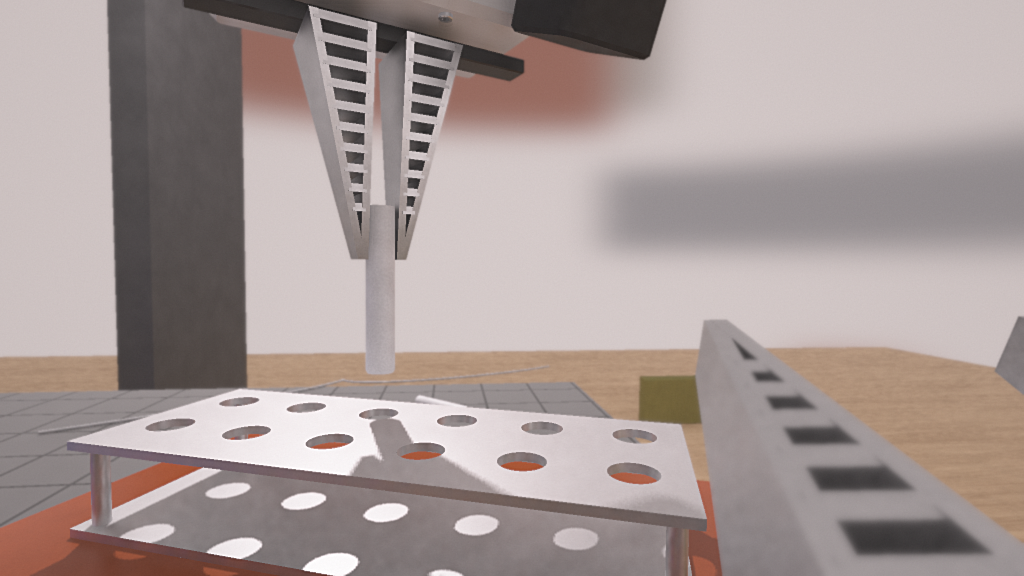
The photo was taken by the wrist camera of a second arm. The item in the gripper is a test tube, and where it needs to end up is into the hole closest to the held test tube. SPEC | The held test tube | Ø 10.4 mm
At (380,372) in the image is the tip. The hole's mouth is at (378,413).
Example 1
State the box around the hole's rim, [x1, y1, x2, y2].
[358, 408, 398, 419]
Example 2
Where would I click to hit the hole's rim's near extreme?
(378,419)
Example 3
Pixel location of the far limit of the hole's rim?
(378,408)
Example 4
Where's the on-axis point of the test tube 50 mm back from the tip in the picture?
(380,235)
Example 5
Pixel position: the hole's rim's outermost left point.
(358,415)
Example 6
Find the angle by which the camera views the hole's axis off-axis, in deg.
74°
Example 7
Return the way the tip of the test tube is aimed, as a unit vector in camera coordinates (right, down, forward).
[-0.01, 1.00, 0.05]
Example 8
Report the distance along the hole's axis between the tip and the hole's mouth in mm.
15.1 mm
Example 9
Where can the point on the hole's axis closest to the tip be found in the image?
(378,372)
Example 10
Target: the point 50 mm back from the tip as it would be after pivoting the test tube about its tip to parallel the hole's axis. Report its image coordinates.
(379,235)
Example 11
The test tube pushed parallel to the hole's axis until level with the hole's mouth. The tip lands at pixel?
(380,412)
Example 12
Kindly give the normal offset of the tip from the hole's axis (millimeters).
1.5 mm
